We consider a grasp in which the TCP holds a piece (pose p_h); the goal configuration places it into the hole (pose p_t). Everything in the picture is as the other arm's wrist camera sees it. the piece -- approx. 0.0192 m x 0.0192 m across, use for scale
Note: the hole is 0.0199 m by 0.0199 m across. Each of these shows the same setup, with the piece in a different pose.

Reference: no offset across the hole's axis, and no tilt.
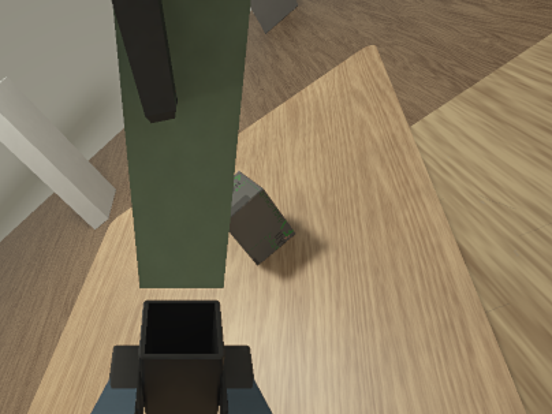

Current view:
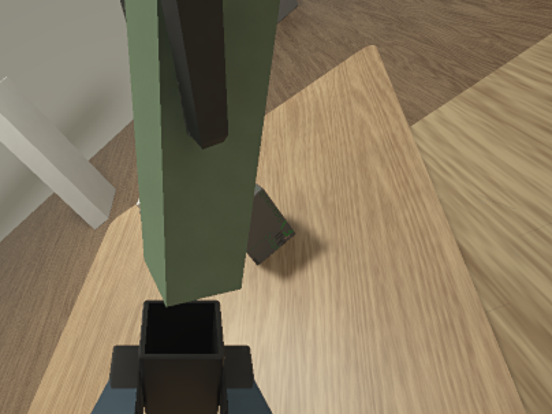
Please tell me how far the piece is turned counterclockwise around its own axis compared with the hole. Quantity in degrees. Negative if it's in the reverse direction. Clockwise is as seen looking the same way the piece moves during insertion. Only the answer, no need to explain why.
19.4

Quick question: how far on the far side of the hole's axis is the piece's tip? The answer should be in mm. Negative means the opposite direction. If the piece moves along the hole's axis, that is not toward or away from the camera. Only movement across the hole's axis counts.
1.1

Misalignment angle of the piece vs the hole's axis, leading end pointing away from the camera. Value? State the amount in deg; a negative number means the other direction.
-0.9

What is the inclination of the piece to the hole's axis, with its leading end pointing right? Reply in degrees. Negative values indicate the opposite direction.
-0.1

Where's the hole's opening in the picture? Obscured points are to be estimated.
(181, 326)

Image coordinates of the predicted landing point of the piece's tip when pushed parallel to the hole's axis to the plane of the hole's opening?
(189, 323)

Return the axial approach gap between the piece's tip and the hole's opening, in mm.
18.3

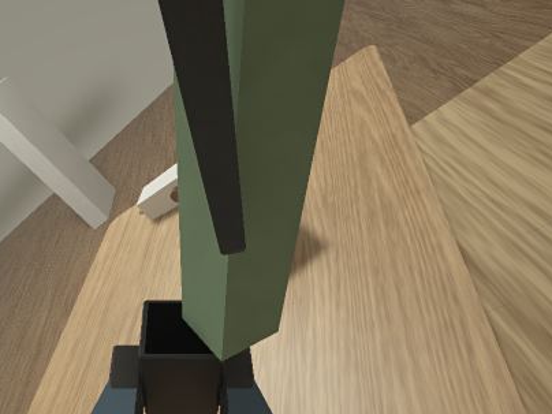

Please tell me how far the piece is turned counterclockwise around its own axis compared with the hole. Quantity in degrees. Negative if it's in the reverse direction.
31.8

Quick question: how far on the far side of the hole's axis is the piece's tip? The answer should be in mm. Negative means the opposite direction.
1.3

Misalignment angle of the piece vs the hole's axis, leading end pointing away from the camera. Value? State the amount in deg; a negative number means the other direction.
0.2

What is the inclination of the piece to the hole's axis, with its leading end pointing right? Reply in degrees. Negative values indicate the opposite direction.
1.6

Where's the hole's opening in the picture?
(181, 326)

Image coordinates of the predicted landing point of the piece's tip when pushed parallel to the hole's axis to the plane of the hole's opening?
(229, 325)

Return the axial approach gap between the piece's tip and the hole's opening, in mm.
0.5

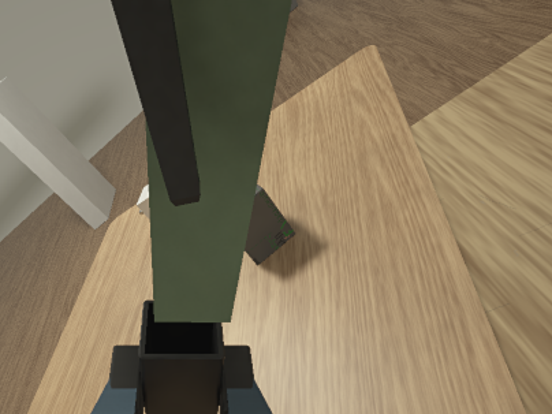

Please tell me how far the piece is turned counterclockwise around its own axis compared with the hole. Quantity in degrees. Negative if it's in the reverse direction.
0.0

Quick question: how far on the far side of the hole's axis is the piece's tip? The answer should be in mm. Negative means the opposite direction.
1.3

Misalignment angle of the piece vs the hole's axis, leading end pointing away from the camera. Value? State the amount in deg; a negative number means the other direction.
6.6

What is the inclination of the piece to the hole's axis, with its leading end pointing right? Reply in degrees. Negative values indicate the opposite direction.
-1.5

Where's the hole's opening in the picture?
(181, 326)

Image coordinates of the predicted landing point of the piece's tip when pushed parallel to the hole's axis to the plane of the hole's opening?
(191, 323)

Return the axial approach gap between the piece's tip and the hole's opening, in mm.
11.5

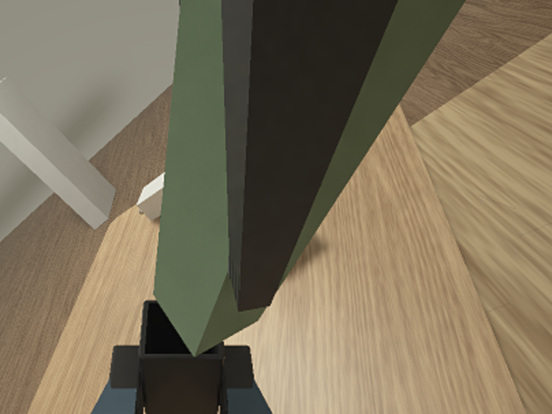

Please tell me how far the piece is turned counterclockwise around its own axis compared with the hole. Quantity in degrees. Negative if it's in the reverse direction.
33.1

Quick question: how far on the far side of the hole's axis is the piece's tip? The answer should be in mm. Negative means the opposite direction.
-5.8

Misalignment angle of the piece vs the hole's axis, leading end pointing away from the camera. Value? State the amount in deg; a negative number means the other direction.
19.4

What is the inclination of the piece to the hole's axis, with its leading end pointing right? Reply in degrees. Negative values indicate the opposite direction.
-6.7

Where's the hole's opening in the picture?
(181, 326)

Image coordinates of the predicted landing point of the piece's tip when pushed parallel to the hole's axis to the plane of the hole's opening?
(203, 342)

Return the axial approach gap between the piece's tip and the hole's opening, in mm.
13.2
